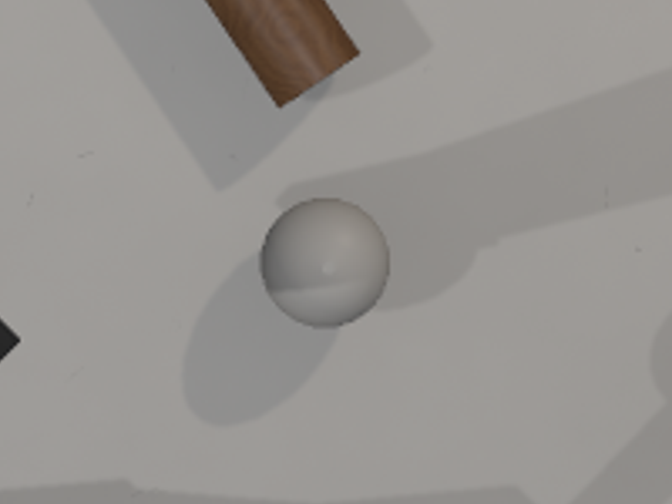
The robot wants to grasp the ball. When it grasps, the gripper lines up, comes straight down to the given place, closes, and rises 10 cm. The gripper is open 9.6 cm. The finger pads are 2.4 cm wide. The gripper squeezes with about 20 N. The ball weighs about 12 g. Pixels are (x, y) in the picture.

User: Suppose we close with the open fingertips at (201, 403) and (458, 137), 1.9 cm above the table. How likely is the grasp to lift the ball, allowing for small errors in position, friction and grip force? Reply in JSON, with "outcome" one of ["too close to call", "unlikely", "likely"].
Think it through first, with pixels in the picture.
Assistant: Way in: clear.
The fingers overlap it by 1.5 cm from their tips.
Width at the pads: 3.2 cm
Once gripped, the pads press on it about 10° from head-on.
Weight: about 12 g
Center of mass: (325, 262), 0.2 cm horizontally from the middle of where it's gripped
The pads can hold that.
Answer: {"outcome": "likely"}
